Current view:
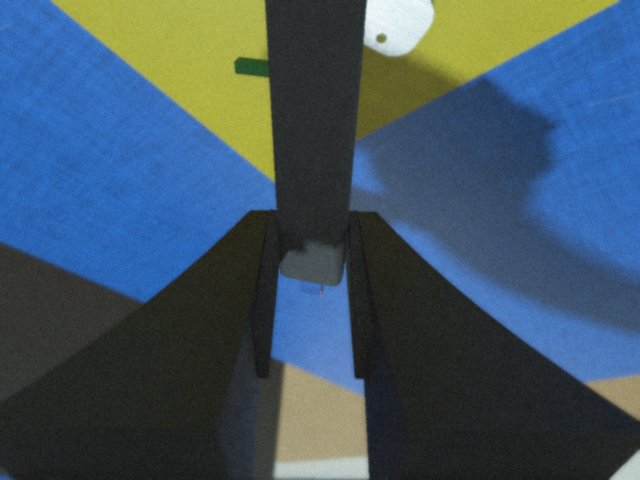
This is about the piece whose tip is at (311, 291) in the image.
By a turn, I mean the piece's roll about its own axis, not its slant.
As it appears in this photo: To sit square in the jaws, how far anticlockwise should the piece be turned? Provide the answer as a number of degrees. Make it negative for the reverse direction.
+14.2

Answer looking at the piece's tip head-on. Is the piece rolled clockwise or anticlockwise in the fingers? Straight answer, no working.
anticlockwise
